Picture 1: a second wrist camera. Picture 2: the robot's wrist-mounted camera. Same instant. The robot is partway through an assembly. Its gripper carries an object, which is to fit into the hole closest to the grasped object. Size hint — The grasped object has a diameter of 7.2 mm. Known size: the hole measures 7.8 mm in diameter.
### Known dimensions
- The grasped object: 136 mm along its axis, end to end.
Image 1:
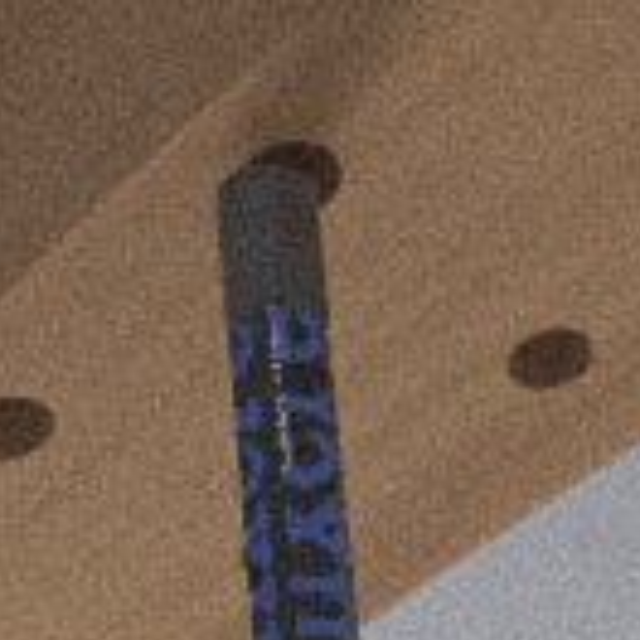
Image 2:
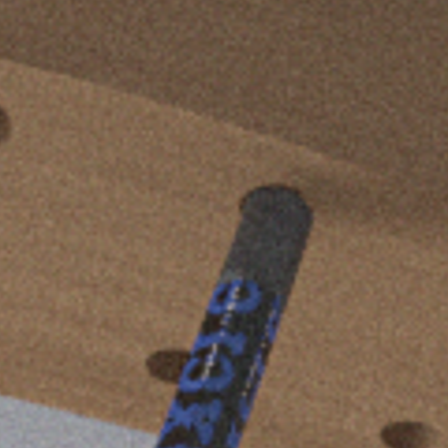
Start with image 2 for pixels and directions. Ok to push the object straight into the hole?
No. Tilt the object's back end 12° right, pivoting on its leading end. Move the object 0.6 mm left and 2.7 mm farther from the camera. Then slide it straight in.
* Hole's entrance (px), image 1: [290, 181]
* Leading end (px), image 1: [265, 184]
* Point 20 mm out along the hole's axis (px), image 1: [347, 368]
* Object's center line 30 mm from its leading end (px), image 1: [298, 544]
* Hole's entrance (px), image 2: [276, 209]
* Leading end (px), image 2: [282, 206]
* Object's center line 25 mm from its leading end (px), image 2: [216, 392]
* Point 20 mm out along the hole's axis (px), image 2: [270, 361]
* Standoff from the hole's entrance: 1.9 mm
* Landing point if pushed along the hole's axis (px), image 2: [282, 192]
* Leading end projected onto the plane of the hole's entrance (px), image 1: [260, 167]
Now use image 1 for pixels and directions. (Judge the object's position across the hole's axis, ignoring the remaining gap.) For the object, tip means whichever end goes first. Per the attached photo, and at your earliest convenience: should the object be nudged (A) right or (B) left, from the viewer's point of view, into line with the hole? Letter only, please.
A
